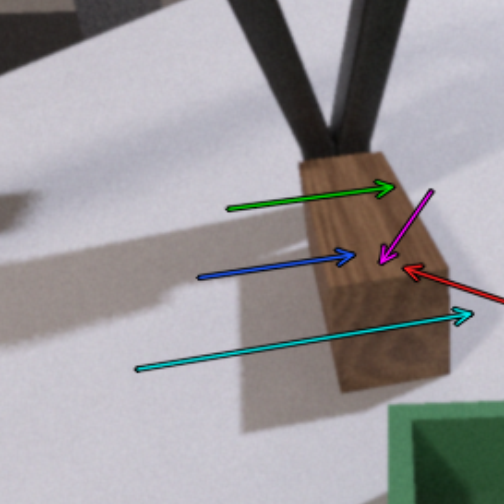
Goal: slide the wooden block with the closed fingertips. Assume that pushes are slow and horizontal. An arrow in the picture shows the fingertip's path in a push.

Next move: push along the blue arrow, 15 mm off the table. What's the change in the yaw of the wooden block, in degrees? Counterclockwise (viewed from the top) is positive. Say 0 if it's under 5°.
0
